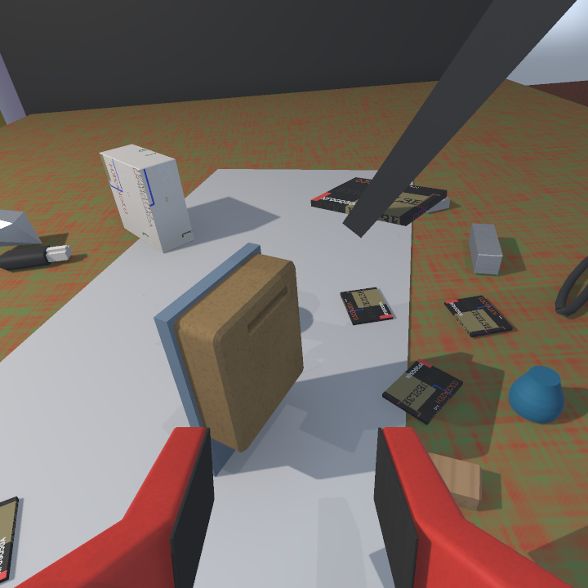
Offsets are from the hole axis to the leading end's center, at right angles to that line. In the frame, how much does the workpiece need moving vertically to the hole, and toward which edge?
42 mm, toward the bottom edge
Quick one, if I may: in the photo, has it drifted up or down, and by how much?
Up, 42 mm
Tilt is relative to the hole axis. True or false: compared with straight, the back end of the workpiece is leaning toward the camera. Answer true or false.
true
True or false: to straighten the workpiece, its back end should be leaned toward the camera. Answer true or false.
false
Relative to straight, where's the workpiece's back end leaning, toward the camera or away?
It's leaning toward the camera.
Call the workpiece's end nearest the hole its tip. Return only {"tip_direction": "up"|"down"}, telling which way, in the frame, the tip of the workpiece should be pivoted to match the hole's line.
{"tip_direction": "down"}
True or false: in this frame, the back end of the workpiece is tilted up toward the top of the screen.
False
